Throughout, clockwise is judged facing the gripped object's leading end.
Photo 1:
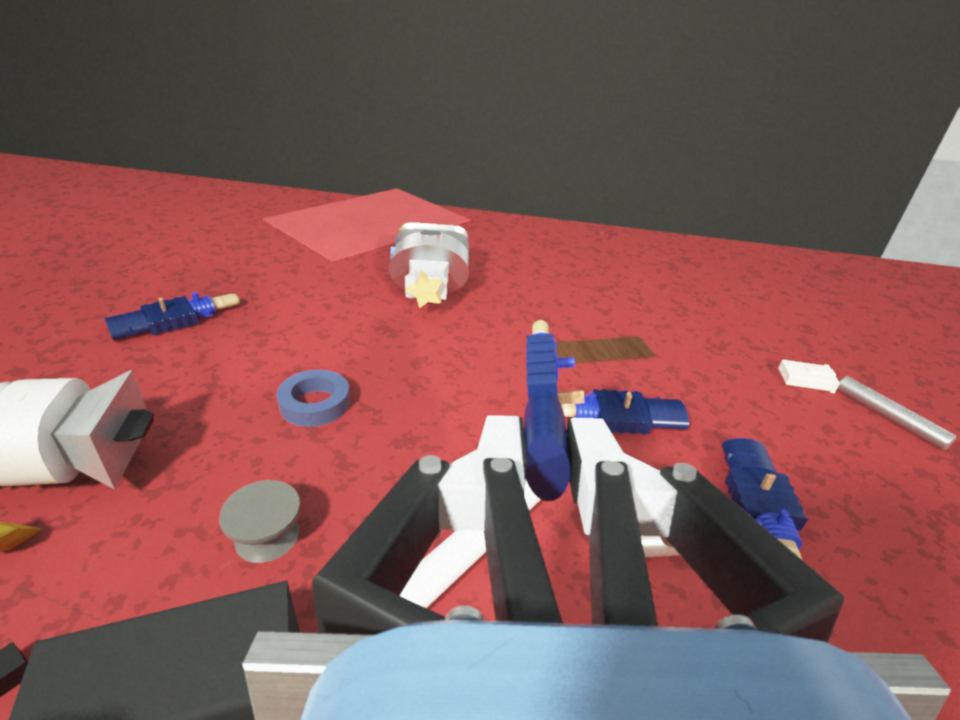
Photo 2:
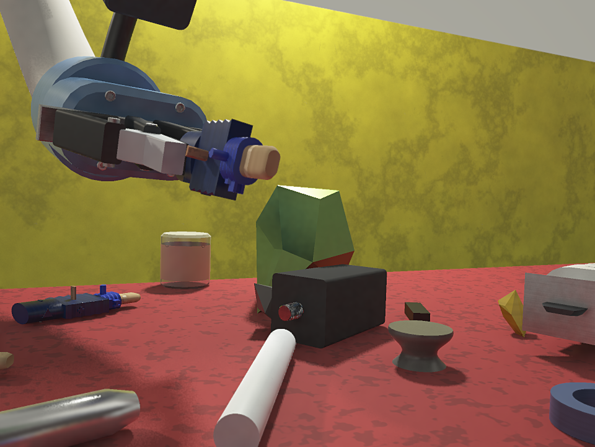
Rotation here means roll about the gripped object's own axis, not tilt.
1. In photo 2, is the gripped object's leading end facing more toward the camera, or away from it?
toward

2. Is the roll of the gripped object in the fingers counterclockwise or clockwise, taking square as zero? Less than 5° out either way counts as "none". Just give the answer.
clockwise
